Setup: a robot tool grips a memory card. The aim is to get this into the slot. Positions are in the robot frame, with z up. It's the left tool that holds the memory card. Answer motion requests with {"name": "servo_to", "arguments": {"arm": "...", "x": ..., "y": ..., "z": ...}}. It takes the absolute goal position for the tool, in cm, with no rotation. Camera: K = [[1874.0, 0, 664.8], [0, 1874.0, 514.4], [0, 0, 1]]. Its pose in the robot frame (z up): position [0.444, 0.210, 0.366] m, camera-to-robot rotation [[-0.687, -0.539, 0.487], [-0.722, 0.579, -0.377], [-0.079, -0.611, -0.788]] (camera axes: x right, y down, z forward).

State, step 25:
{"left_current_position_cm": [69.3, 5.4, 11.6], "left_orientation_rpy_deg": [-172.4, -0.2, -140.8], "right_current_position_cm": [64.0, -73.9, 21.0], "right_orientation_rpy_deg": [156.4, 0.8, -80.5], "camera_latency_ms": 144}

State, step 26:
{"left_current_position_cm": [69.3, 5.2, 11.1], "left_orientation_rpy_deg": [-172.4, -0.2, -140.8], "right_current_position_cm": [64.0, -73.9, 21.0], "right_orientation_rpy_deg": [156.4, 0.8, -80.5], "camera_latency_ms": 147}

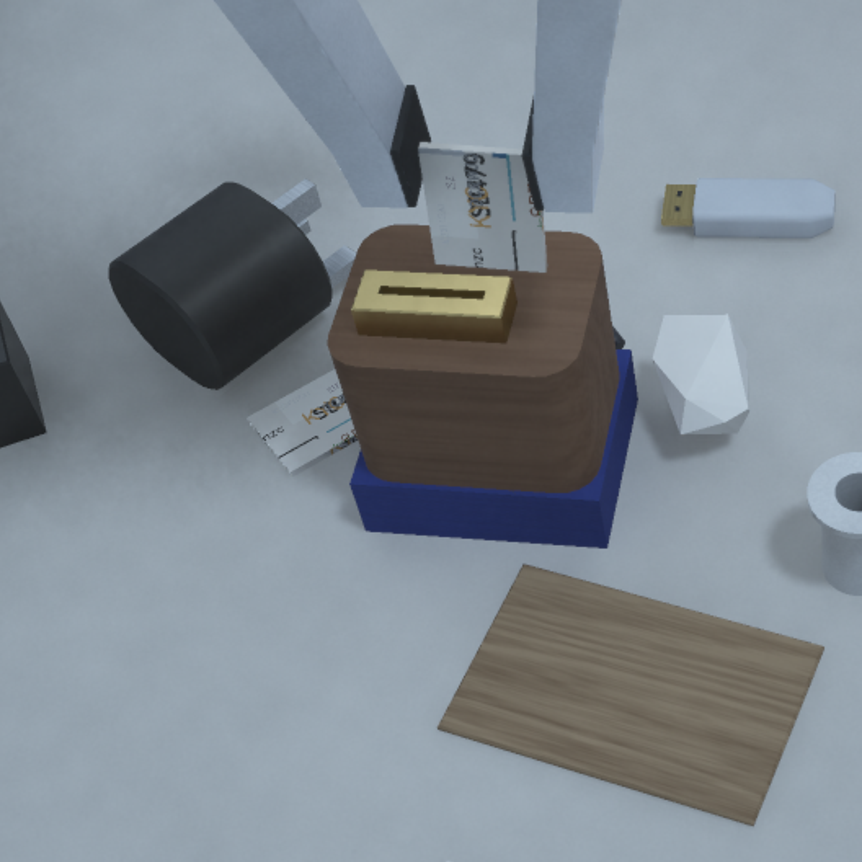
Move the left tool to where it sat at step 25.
{"name": "servo_to", "arguments": {"arm": "left", "x": 69.3, "y": 5.4, "z": 11.6}}
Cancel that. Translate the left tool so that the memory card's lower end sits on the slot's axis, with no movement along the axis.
{"name": "servo_to", "arguments": {"arm": "left", "x": 71.2, "y": 5.7, "z": 11.1}}
